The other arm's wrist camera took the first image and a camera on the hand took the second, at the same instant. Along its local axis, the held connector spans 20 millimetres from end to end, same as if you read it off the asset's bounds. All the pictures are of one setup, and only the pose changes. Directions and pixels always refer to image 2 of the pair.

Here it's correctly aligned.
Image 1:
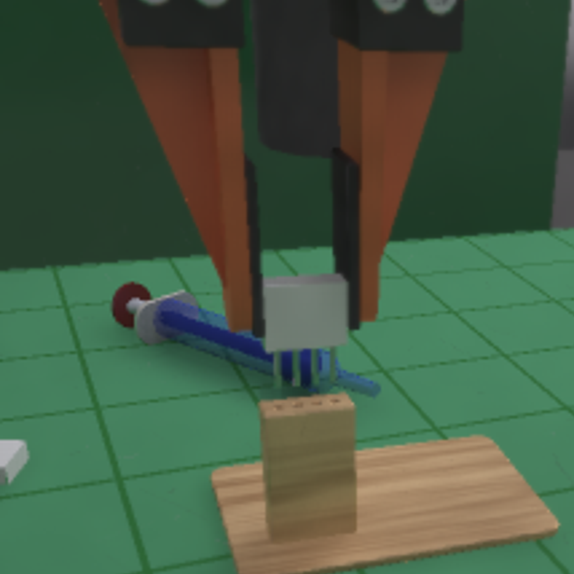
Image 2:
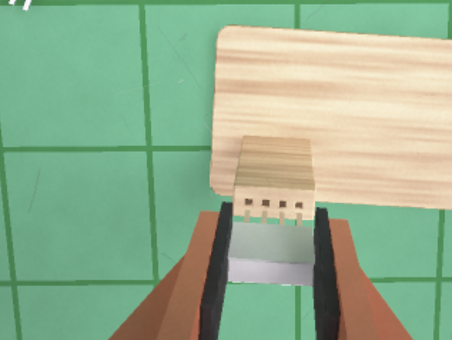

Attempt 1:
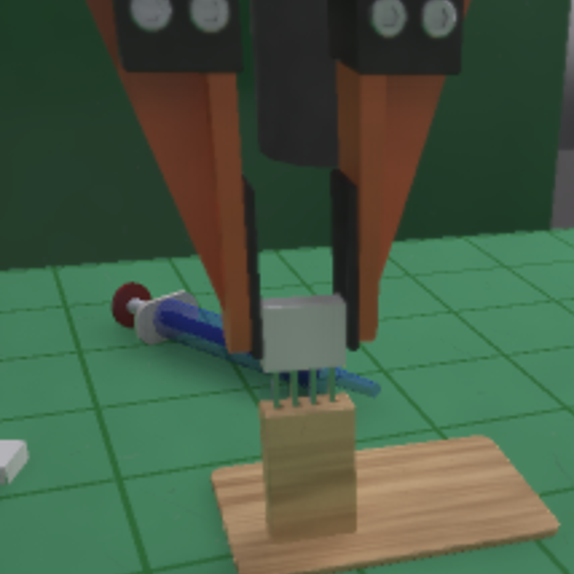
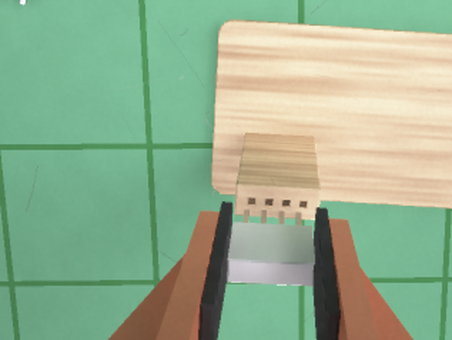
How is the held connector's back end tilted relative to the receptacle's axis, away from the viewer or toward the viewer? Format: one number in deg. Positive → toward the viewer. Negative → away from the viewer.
0

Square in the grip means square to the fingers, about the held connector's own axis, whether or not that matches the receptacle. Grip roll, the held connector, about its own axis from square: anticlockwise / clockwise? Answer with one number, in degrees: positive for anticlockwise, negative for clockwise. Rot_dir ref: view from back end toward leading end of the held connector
0

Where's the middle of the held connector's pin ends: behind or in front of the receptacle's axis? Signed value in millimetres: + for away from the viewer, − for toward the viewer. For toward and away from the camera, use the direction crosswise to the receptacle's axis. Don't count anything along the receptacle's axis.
1.7

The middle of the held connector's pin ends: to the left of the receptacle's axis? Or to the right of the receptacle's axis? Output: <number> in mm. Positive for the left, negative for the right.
0.9
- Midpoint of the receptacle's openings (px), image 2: (277, 203)

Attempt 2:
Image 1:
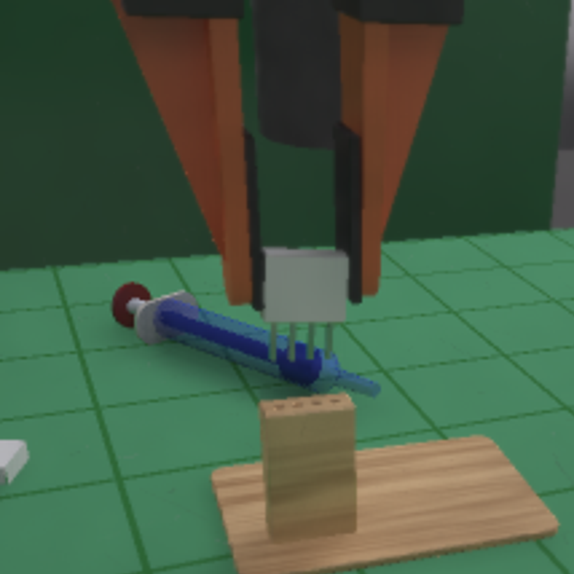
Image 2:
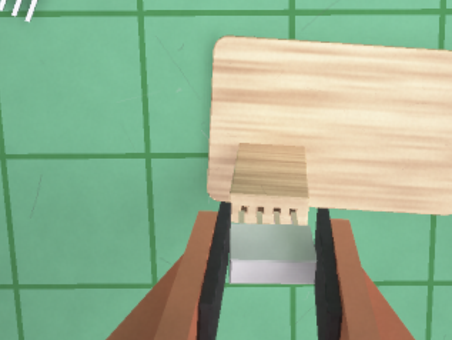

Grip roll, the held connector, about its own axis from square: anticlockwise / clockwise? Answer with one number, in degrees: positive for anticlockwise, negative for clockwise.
0

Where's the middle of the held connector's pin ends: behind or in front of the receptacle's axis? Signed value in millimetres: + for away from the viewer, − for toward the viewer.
-3.5
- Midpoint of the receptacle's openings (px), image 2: (268, 210)
